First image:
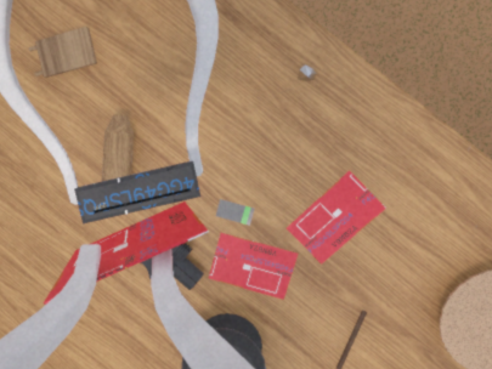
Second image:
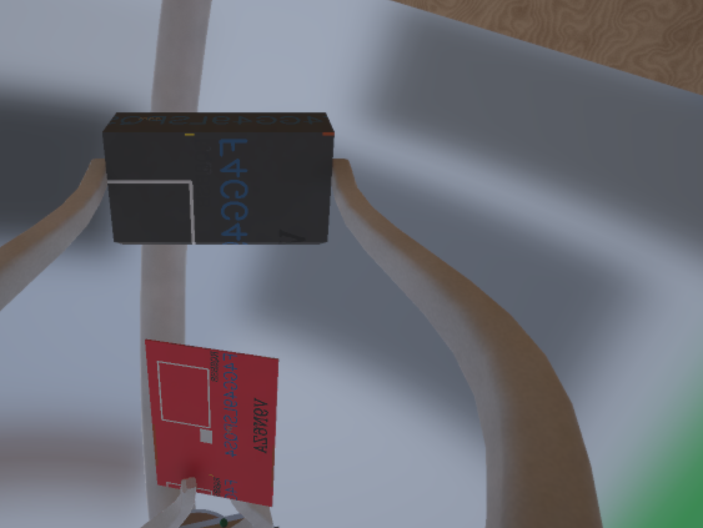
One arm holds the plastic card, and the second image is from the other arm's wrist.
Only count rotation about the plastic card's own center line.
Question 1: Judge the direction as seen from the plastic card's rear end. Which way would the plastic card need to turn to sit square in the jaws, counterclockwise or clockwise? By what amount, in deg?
26° clockwise
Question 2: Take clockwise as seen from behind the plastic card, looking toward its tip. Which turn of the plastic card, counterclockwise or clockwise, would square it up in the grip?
Clockwise
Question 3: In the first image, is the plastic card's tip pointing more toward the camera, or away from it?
Away
